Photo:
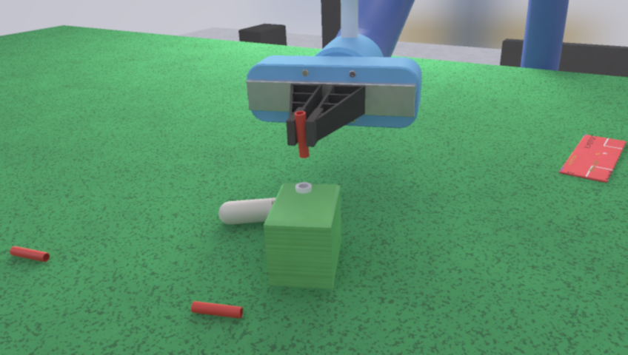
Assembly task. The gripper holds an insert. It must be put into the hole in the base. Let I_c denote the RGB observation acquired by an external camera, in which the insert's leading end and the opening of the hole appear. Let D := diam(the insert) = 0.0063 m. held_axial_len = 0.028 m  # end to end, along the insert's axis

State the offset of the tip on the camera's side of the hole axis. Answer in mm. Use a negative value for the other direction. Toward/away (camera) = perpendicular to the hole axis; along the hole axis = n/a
1.8
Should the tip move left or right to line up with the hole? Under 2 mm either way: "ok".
ok
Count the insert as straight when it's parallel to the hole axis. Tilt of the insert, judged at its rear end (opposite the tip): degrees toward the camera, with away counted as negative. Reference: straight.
6°
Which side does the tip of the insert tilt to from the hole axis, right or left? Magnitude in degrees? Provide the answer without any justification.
right, 3°
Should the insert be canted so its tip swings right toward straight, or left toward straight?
Left
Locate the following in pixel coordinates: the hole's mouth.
(303, 185)
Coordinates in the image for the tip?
(304, 155)
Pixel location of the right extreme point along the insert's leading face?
(309, 155)
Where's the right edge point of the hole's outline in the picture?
(308, 185)
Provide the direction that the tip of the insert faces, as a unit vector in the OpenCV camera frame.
[0.08, 0.85, 0.52]
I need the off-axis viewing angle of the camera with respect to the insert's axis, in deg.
61°
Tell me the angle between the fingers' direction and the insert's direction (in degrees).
97°
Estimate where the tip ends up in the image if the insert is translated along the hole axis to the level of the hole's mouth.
(306, 187)
